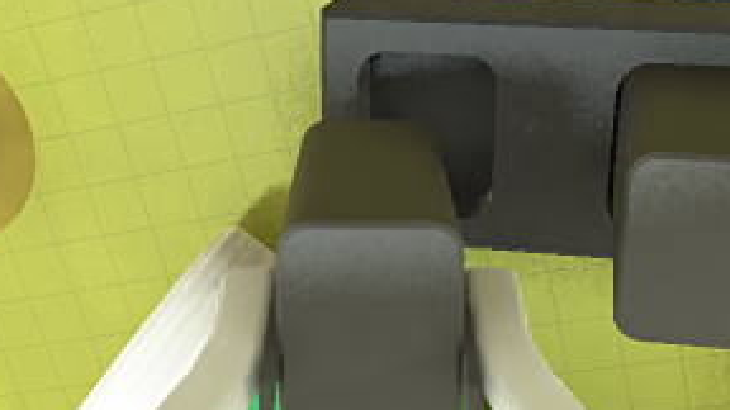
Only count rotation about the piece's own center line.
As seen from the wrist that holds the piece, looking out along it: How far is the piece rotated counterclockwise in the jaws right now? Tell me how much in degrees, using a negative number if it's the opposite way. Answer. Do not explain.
0
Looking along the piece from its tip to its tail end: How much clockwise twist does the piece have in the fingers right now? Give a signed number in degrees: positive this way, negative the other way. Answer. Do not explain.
0
